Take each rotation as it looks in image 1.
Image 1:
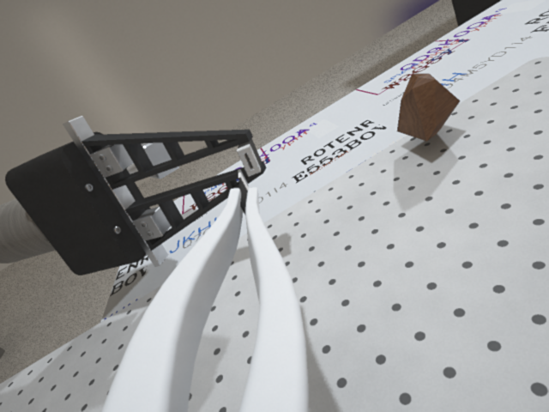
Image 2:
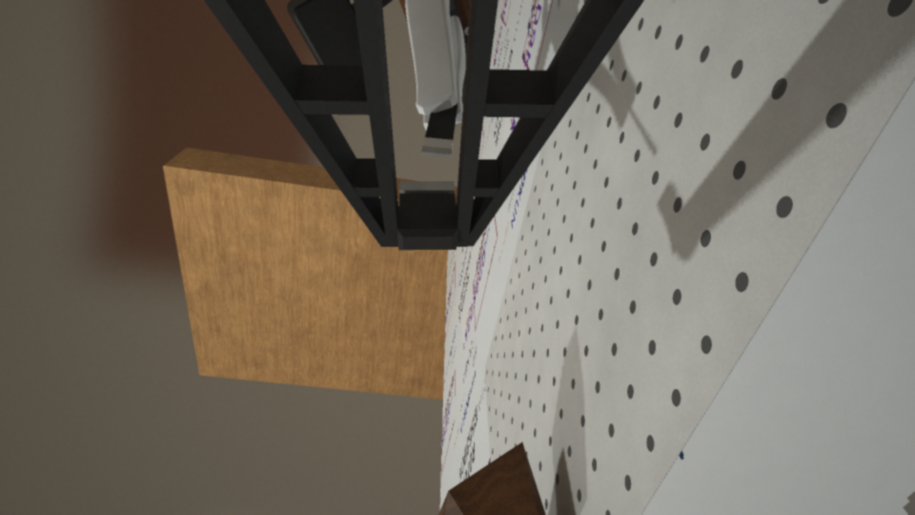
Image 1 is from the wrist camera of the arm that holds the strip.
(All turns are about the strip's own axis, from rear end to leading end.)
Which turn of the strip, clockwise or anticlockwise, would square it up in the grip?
Clockwise
